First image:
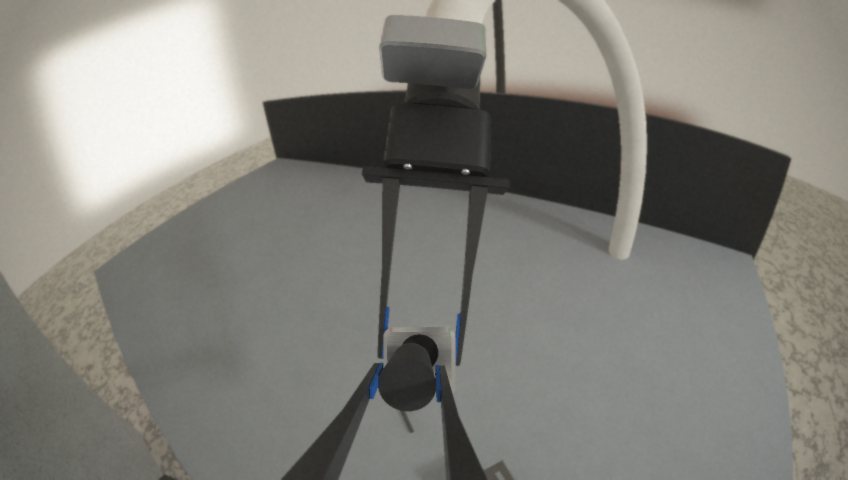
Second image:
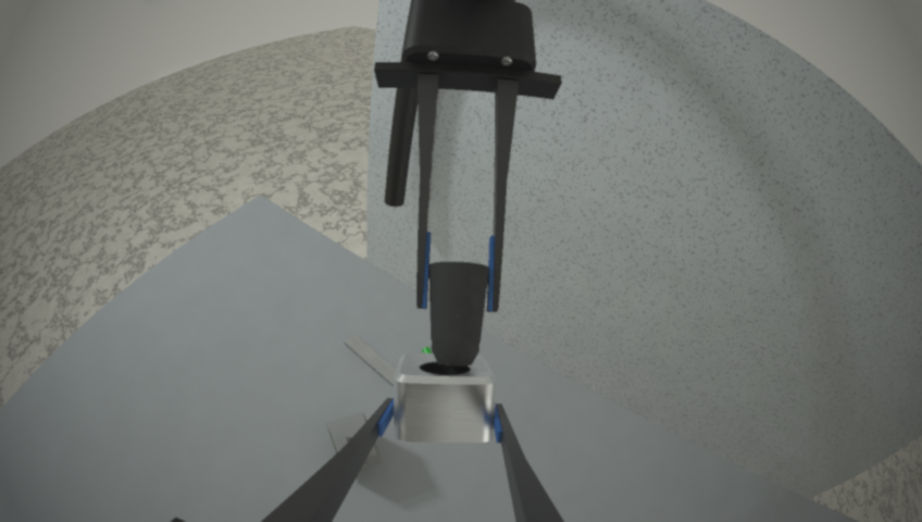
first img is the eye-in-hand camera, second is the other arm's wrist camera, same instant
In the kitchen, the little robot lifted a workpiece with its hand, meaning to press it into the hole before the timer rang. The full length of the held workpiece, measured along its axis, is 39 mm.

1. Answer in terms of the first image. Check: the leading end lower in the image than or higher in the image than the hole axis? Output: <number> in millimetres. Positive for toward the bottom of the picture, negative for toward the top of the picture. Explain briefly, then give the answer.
Leading end at (411, 357), hole at (419, 353)
Gap along the axis ≈ 1.2 mm
Pushed straight in, it lands at (411, 357)
Its miss has a component of 4.3 px toward the bottom of the picture
Scale that way ≈ 1.83 px/mm
Offset = 4.3 / 1.83 = 2.3 mm
=> 2.3
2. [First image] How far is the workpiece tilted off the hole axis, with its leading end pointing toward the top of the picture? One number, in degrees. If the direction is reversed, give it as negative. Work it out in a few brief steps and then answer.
Leading end at (411, 357)
30 mm back along its center line: (408, 377)
If it were straight, that would be at (409, 368)
The difference has a component of 10.0 px toward the bottom of the picture
At about 2.17 px/mm, that's 10.0 / 2.17 = 4.6 mm
Its back end leans asin(4.6 / 30) = 9° that way, so its leading end points toward the top of the picture
=> 9
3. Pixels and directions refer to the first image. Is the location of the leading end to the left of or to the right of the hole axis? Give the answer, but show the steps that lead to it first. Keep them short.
Leading end at (411, 357), hole at (419, 353)
Gap along the axis ≈ 1.2 mm
Pushed straight in, it lands at (411, 357)
Its miss has a component of 7.5 px left
Scale that way ≈ 1.88 px/mm
Offset = 7.5 / 1.88 = 4.0 mm
=> left
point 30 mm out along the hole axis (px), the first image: (418, 362)
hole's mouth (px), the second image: (444, 367)
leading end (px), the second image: (454, 363)
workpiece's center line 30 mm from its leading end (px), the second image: (458, 289)
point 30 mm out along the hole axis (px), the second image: (447, 292)
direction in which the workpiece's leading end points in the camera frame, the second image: [-0.04, 0.99, -0.15]
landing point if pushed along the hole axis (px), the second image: (454, 366)
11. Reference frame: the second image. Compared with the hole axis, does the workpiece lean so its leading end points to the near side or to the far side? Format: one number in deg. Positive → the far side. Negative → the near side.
-9
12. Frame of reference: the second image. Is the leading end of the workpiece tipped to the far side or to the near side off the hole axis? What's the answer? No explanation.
near side
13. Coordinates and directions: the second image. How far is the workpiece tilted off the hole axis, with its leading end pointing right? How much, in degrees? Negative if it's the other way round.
0
